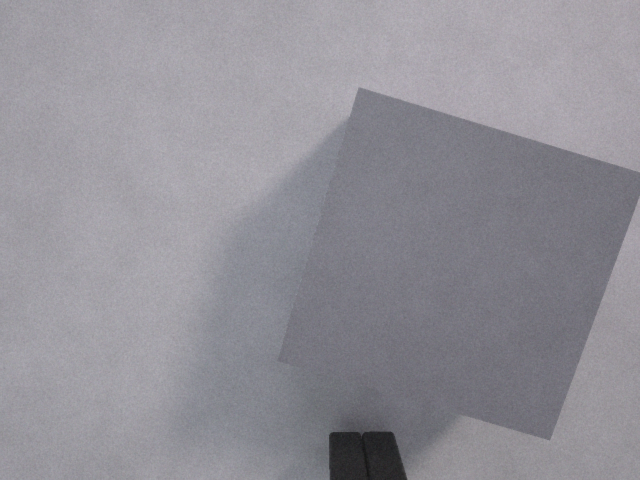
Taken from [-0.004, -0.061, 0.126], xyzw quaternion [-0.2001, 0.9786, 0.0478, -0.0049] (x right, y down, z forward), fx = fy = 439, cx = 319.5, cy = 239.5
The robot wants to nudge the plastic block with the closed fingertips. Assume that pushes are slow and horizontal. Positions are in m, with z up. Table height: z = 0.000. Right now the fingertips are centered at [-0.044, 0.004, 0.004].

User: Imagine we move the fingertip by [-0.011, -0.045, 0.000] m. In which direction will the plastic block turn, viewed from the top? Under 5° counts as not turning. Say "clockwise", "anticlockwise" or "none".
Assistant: anticlockwise
